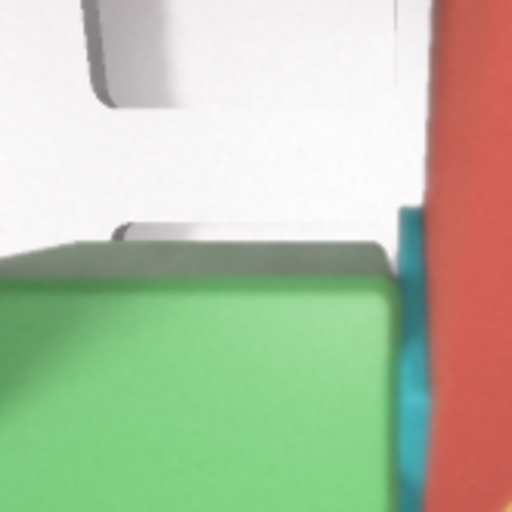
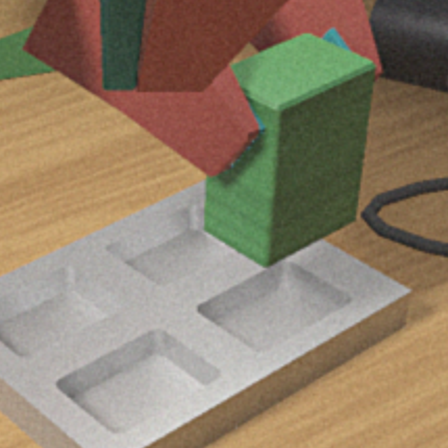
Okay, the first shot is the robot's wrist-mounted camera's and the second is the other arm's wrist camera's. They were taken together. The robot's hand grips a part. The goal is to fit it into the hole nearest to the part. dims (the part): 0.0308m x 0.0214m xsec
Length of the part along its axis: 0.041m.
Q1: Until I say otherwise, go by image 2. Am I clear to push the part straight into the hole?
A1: Yes. It's lined up and straight, so slide it straight in.
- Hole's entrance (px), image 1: [256, 331]
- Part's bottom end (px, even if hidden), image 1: [234, 357]
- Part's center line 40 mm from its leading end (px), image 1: [160, 456]
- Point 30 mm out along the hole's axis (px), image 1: [225, 375]
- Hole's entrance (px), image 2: [273, 304]
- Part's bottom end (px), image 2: [279, 227]
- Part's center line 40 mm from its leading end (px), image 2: [292, 73]
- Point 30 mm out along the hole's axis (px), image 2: [283, 201]
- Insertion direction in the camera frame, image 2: [0.05, 0.79, 0.61]
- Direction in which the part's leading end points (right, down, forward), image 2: [0.05, 0.79, 0.61]
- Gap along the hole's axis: 2.25 cm
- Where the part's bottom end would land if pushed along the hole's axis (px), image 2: [272, 303]
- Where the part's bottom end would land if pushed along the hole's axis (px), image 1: [256, 327]
